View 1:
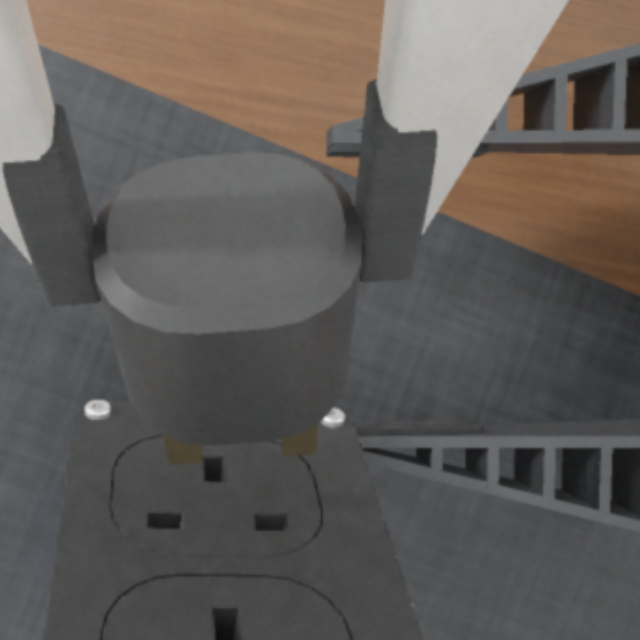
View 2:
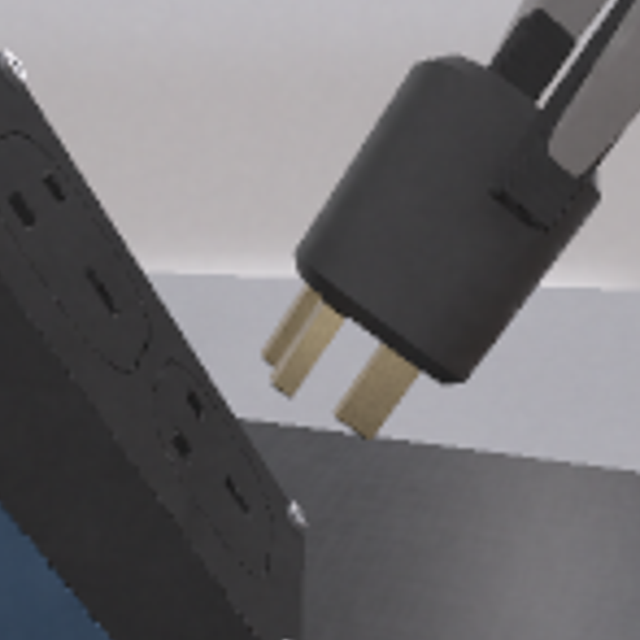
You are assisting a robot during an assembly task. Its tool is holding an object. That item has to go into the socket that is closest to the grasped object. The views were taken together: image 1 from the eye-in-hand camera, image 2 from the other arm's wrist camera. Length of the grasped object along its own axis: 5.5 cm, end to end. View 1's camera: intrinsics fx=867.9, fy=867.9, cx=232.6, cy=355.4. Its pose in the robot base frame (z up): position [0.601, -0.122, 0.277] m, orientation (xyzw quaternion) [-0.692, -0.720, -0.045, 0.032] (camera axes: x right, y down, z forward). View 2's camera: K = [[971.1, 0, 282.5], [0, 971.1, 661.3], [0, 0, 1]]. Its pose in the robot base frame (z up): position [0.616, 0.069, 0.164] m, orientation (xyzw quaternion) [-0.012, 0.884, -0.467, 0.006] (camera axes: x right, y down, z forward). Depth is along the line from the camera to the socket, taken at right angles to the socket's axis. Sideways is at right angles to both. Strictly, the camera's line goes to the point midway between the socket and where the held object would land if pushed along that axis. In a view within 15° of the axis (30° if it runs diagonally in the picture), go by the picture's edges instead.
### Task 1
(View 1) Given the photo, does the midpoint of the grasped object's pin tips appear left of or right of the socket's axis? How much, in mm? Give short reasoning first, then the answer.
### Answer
Tip at (239, 409), socket at (216, 490)
Gap along the axis ≈ 22.8 mm
Pushed straight in, it lands at (229, 496)
Its miss has a component of 13.5 px right
Scale that way ≈ 4.65 px/mm
Offset = 13.5 / 4.65 = 2.9 mm
So: 2.9 mm right
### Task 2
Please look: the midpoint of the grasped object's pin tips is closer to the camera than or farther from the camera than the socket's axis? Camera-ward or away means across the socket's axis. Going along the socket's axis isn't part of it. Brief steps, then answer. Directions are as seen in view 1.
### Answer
View 1: tip at (239, 409), socket at (216, 490)
View 2: tip at (317, 405), socket at (217, 466)
Let g be the gap along the axis, d the offset away from view 1's camera, and s the offset to the right in view 1
s ≈ 2.9 mm
In view 1 it looks 16.5 mm out along the axis: 0.76 g + 0.64 d - 0.01 s = 16.5
In view 2 it looks -0.9 mm across the axis (down is positive): 0.99 d + 0.17 s = -0.9
Solving: g = 22.9 mm, d = -1.4 mm
So: Closer
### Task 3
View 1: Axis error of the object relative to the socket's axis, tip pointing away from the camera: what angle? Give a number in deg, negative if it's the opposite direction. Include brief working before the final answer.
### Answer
If it were straight, the object would be seen about 55° from end-on
It's seen about 30° from end-on
Its rear end leans 55 - 30 = 25° closer to the camera, so its tip points farther from the camera
So: 25
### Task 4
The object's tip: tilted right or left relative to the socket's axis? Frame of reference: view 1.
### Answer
Right
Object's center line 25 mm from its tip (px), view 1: (233, 338)
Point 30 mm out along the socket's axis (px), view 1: (228, 373)
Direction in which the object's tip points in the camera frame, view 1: [0.04, 0.55, 0.83]
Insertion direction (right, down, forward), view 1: [-0.09, 0.85, 0.52]
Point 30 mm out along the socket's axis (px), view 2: (357, 388)
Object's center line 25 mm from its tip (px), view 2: (402, 282)
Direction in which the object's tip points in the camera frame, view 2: [-0.57, 0.75, 0.34]
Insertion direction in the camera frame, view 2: [-0.86, 0.41, 0.31]
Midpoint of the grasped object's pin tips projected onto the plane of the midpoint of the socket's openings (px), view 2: (211, 464)
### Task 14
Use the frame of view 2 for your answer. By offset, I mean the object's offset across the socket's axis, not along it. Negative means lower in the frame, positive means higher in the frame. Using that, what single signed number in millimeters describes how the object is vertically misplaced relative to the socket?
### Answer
+0.9 mm
